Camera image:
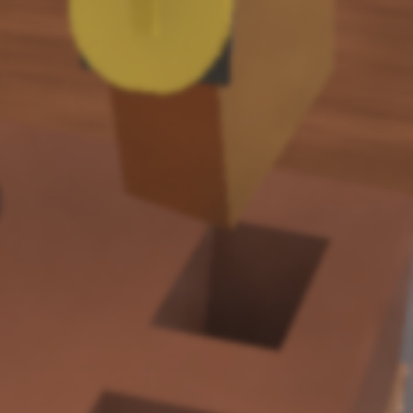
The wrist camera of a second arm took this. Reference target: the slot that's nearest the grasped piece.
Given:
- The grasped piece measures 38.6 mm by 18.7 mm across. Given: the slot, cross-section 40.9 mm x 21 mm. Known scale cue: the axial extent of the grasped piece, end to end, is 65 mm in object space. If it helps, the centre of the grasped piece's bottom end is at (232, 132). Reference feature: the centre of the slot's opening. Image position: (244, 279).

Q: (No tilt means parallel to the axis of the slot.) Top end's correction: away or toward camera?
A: away
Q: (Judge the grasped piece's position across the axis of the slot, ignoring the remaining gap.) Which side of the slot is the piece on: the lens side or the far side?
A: the far side
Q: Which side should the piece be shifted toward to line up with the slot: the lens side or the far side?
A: the lens side
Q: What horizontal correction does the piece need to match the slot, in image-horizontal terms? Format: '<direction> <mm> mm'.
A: right 4.2 mm
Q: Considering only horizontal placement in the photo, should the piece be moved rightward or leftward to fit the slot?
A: It should be moved rightward.
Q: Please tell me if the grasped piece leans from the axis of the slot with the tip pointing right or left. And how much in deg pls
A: right, 6°
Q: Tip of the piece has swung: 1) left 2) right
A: 2
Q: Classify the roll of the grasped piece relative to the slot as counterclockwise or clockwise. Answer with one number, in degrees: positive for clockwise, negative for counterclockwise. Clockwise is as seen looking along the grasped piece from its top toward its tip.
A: 12
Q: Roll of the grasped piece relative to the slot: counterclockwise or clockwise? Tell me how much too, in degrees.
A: clockwise, 12°
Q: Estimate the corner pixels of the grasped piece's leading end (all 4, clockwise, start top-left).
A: (236, 43), (328, 73), (229, 229), (131, 194)
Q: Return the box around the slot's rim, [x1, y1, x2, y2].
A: [147, 216, 331, 352]
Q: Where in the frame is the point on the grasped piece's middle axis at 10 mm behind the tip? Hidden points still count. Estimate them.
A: (229, 89)
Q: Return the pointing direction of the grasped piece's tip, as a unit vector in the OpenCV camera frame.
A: [0.02, 0.64, 0.77]
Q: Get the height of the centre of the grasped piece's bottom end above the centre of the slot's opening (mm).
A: 21.9 mm
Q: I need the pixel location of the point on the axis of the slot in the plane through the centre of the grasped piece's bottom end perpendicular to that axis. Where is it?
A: (256, 157)
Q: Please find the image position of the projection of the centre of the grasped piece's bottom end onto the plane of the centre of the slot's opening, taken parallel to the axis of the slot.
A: (221, 251)
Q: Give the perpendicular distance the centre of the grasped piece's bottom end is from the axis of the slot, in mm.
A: 10.2 mm
